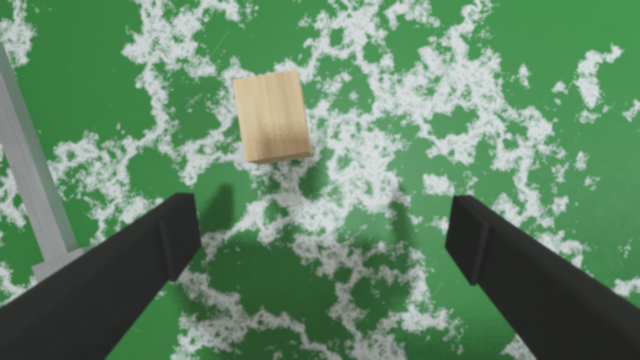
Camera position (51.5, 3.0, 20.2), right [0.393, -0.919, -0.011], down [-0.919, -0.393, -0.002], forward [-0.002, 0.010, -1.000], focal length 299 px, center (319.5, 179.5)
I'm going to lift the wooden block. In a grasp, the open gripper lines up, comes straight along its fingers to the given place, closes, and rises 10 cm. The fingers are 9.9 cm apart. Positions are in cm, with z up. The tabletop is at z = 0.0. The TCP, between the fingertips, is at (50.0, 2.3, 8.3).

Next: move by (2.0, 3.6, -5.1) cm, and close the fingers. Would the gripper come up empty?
No.

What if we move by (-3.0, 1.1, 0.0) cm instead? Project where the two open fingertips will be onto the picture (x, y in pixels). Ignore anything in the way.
(143, 276) and (391, 279)

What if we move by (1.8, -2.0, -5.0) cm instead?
(279, 192) and (455, 194)

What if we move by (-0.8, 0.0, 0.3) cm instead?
(187, 240) and (442, 242)

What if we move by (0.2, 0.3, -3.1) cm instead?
(220, 205) and (418, 207)
